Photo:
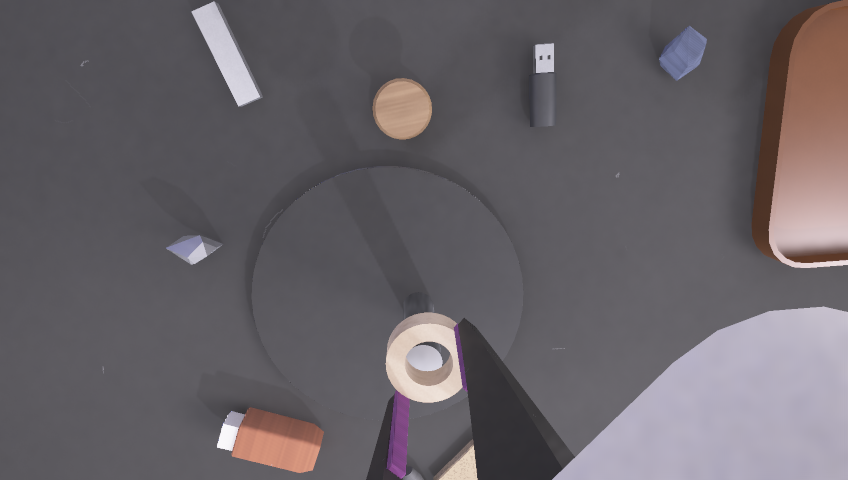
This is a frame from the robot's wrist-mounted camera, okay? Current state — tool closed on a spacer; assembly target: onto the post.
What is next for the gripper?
Move the spacer 2.3 mm left and 9.3 mm away from the camera. Then slide it straight on.
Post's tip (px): (422, 362)
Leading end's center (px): (427, 350)
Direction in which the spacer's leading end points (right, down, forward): [-0.03, -0.23, 0.97]
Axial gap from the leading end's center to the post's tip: 7.9 mm
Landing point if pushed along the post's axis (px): (426, 340)
